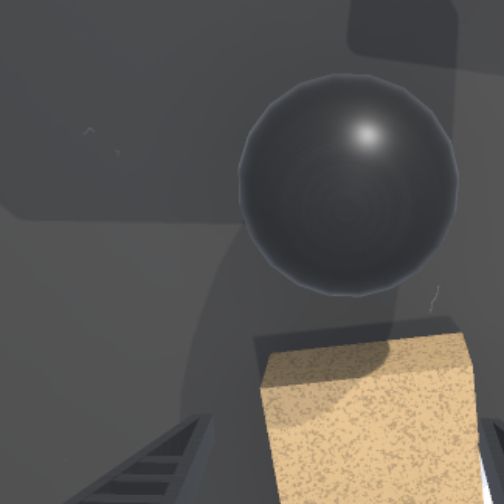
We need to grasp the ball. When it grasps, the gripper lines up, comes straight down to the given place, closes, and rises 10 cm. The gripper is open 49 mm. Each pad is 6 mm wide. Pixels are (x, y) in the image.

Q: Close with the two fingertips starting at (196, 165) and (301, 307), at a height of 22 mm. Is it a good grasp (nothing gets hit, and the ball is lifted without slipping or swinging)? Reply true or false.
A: false
